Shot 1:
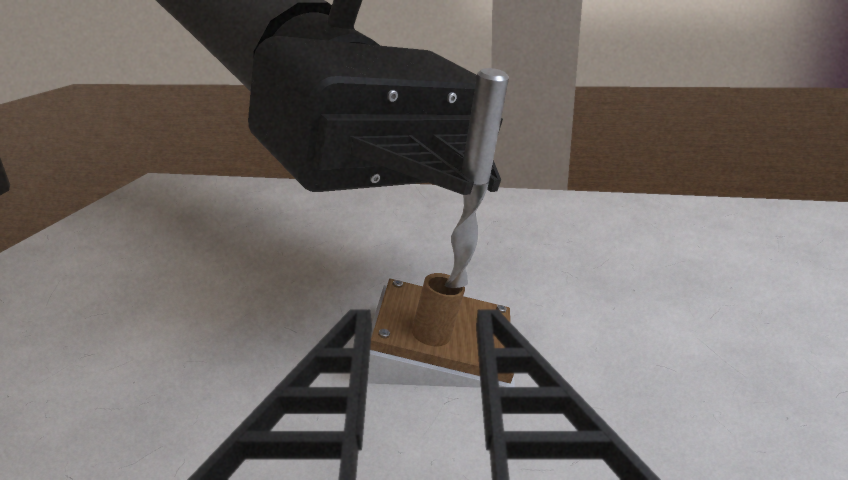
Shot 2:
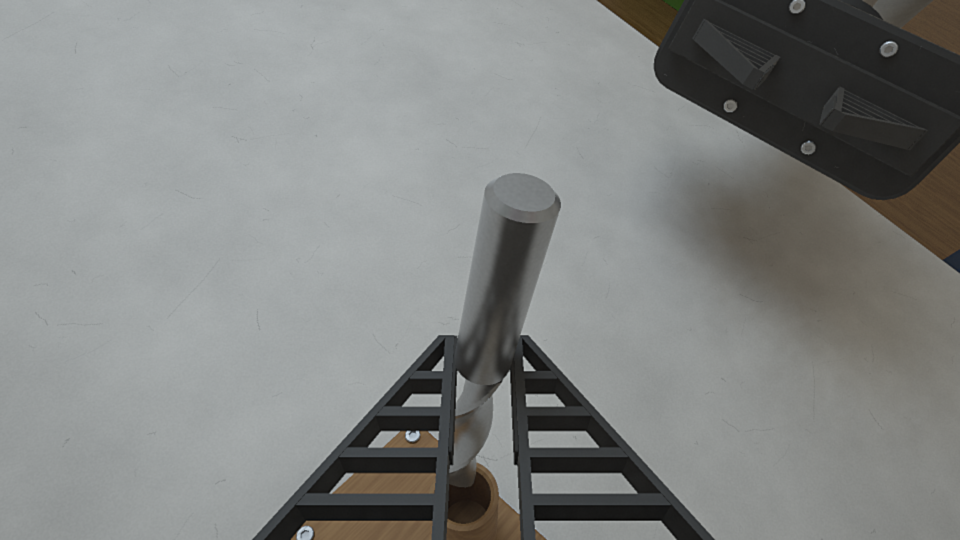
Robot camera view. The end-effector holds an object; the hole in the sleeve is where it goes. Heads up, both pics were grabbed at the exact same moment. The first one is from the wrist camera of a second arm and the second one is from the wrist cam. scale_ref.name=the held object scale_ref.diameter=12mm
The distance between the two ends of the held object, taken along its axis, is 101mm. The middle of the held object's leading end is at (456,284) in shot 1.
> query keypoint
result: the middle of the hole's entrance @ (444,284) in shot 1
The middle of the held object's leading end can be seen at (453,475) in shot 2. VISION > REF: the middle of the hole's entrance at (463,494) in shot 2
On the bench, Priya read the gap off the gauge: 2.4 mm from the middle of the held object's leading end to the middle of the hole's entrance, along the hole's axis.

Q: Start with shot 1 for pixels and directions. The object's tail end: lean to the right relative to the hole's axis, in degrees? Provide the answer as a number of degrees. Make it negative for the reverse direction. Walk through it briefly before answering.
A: Leading end at (456,284)
50 mm back along its center line: (472,191)
If it were straight, that would be at (484,188)
The difference has a component of 10.3 px to the left
At about 2.34 px/mm, that's 10.3 / 2.34 = 4.4 mm
Its tail end leans asin(4.4 / 50) = 5° that way, so its leading end points to the right
Answer: -5

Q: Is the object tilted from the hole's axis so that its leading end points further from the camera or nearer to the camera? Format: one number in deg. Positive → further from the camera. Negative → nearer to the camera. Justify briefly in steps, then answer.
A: Leading end at (456,284)
50 mm back along its center line: (472,191)
If it were straight, that would be at (484,188)
The difference has a component of 5.0 px nearer to the camera
At about 0.85 px/mm, that's 5.0 / 0.85 = 5.9 mm
Its tail end leans asin(5.9 / 50) = 7° that way, so its leading end points further from the camera
Answer: +7

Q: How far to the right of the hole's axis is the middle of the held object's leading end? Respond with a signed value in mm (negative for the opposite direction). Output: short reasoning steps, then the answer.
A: Leading end at (456,284), hole at (444,284)
Gap along the axis ≈ 2.4 mm
Pushed straight in, it lands at (454,288)
Its miss has a component of 10.8 px to the right
Scale that way ≈ 2.11 px/mm
Offset = 10.8 / 2.11 = 5.1 mm
Answer: +5.1

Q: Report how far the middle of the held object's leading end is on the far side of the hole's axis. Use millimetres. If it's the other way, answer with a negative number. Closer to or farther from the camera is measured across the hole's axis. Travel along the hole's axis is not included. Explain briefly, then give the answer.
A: Shot 1: leading end at (456,284), hole at (444,284)
Shot 2: leading end at (453,475), hole at (463,494)
Let g be the gap along the axis, d the offset away from shot 1's camera, and s the offset to the right in shot 1
s ≈ 5.1 mm
In shot 1 it looks 1.7 mm out along the axis: 0.85 g + 0.52 d - 0.01 s = 1.7
In shot 2 it looks -2.5 mm across the axis (right is positive): -0.8 d - 0.6 s = -2.5
Solving: g = 2.5 mm, d = -0.7 mm
Answer: -0.7
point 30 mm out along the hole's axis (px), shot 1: (460,229)
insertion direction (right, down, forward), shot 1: [-0.21, 0.86, 0.46]
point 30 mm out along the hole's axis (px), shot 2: (460,445)
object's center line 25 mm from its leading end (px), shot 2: (464,433)
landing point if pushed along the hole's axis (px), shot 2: (454,479)

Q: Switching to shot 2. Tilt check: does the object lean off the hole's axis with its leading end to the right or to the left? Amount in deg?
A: 8° left

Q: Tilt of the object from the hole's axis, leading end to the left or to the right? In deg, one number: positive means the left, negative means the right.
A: +8
